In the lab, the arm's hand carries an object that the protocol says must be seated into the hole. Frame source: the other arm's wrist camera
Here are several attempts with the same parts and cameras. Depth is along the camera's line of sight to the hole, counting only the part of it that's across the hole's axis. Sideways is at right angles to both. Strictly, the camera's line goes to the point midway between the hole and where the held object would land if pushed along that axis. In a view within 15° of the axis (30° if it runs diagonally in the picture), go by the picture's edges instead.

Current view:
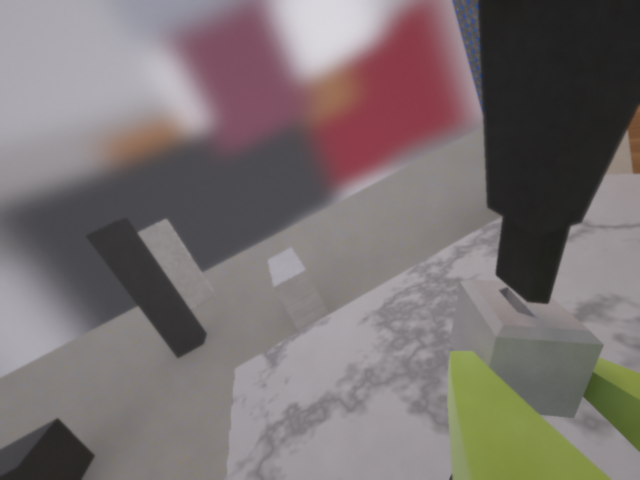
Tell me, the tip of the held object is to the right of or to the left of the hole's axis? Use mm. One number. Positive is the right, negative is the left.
-0.4

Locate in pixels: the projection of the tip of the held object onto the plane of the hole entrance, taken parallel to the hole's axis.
(510, 310)

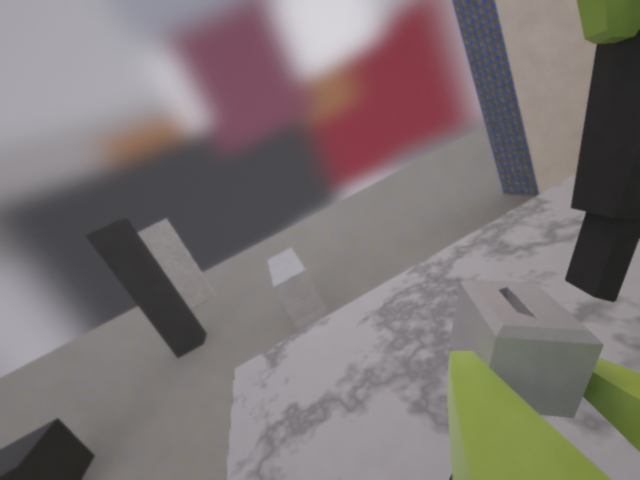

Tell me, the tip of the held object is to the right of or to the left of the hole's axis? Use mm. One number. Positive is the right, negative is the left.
10.8

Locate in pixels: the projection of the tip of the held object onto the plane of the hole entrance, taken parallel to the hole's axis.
(581, 297)

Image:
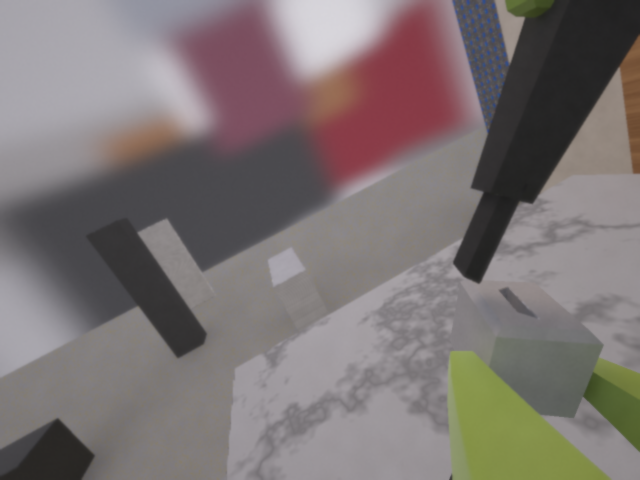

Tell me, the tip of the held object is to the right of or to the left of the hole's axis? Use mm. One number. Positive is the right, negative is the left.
-10.3

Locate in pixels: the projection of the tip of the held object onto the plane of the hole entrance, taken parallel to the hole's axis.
(458, 300)

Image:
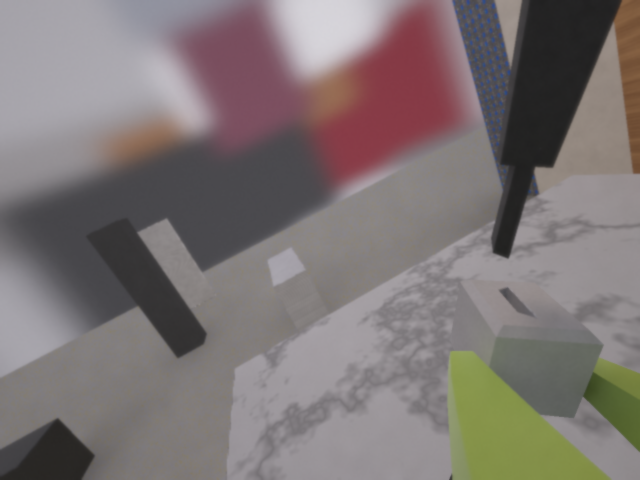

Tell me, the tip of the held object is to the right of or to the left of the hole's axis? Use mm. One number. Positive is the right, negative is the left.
-5.0

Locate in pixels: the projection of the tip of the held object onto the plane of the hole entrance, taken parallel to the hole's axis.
(487, 300)

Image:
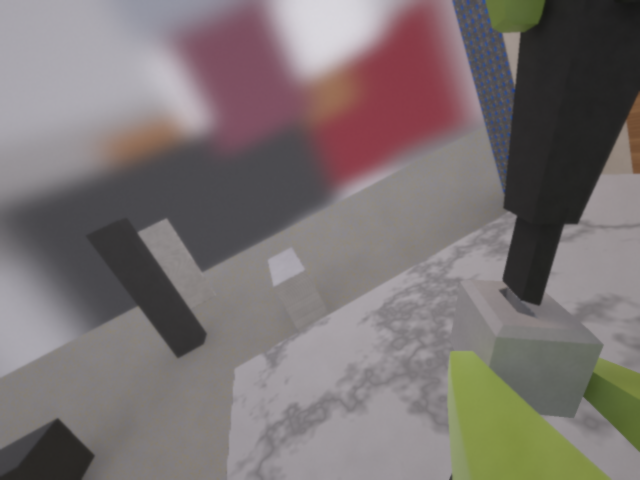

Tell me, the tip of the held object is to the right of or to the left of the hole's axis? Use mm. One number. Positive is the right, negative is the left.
0.0

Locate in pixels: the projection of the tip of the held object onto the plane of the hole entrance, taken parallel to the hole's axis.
(514, 300)

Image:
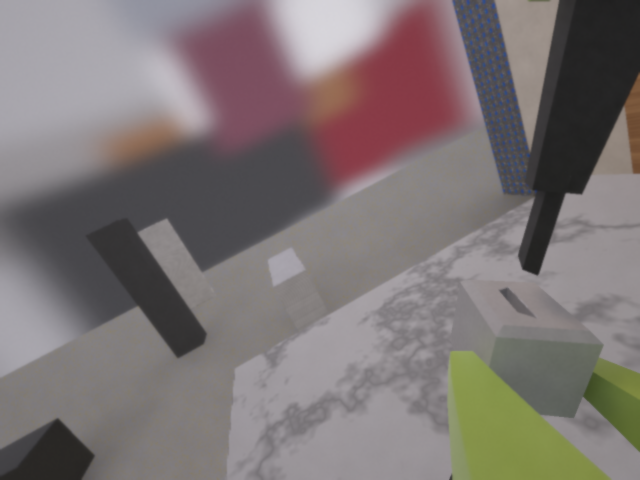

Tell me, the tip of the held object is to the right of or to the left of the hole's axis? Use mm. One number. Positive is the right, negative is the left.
0.4

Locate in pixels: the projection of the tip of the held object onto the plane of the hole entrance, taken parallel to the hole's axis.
(519, 292)

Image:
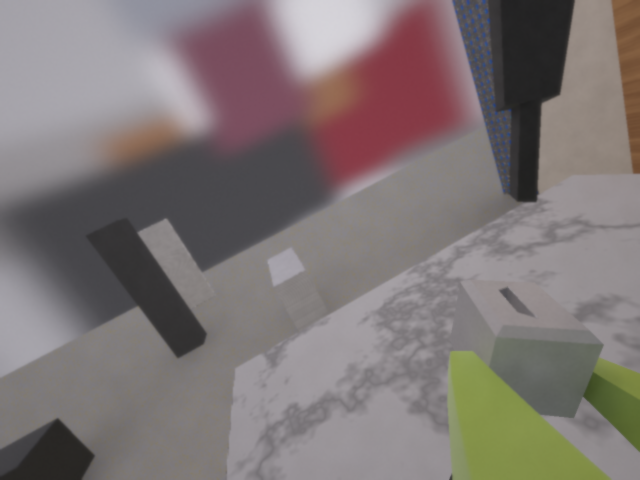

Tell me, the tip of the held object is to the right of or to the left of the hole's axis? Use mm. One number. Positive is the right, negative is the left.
-3.1

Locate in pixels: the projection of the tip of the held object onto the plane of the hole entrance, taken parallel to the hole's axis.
(497, 299)

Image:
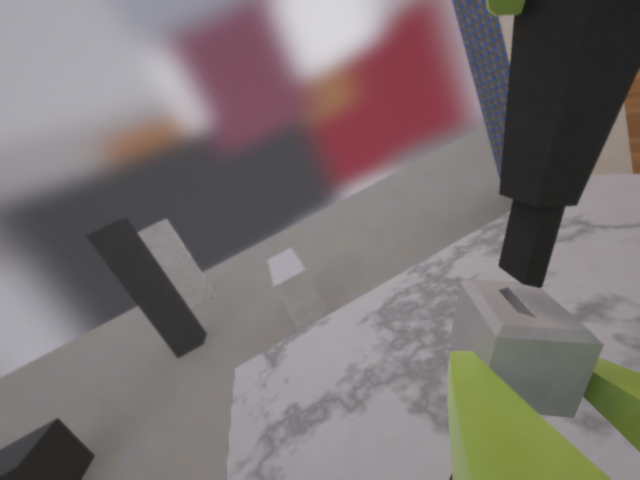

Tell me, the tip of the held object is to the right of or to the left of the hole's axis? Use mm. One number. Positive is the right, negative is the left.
-1.0

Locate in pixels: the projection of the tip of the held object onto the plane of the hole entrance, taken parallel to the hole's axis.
(510, 295)
